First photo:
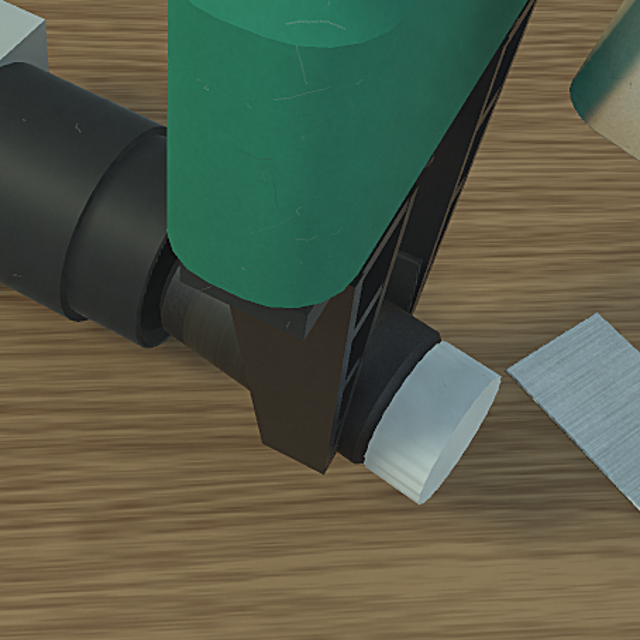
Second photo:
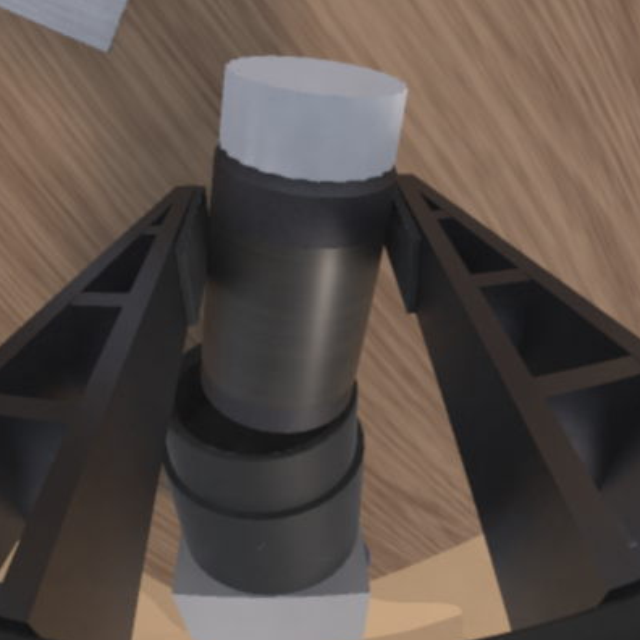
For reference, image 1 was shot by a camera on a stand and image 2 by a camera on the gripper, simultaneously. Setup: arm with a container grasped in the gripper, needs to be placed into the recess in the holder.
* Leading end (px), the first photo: [200, 266]
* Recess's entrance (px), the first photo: [191, 259]
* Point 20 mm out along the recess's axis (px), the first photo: [274, 300]
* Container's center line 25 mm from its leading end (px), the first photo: [298, 332]
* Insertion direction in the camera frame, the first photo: [-0.87, -0.40, 0.29]
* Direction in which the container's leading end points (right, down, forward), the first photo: [-0.79, -0.49, 0.38]
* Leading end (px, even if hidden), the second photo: [276, 386]
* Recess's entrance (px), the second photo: [256, 386]
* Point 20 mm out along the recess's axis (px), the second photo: [250, 310]
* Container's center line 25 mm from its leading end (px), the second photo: [290, 282]
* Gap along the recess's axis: 0.45 cm
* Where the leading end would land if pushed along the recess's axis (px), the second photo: [277, 401]
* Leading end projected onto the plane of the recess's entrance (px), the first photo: [182, 257]
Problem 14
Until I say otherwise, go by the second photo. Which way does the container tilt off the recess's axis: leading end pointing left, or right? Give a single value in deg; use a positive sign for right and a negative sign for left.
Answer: -8
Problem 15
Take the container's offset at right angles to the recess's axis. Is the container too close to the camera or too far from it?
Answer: Too close
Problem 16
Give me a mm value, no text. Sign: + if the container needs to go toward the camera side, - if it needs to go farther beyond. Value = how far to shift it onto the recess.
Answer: -5.3
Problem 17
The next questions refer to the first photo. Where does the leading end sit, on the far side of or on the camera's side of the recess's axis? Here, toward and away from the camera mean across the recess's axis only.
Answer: Camera's side
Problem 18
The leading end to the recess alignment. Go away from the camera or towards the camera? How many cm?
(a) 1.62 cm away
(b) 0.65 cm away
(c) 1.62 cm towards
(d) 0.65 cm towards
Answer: b
